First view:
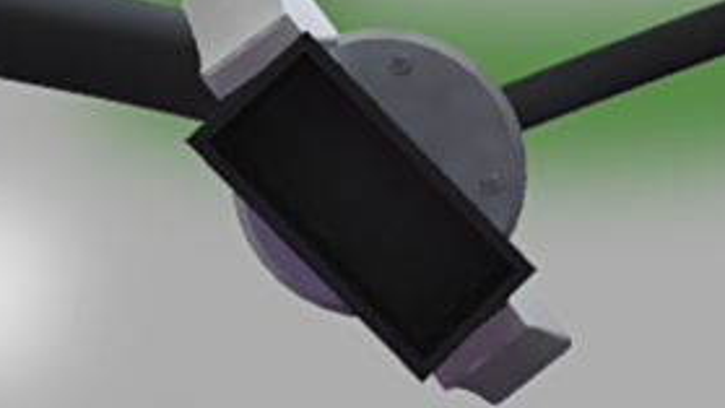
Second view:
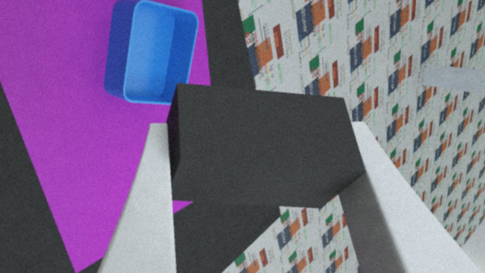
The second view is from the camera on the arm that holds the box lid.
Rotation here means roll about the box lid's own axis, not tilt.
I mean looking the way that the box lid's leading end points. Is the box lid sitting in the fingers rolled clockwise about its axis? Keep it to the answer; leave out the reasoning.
Yes
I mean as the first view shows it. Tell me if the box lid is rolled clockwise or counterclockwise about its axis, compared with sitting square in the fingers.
Counterclockwise
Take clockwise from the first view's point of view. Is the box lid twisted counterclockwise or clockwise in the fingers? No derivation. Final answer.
Counterclockwise
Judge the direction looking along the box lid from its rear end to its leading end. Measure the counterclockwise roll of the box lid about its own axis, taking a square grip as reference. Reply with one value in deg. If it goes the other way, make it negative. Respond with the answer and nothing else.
-6
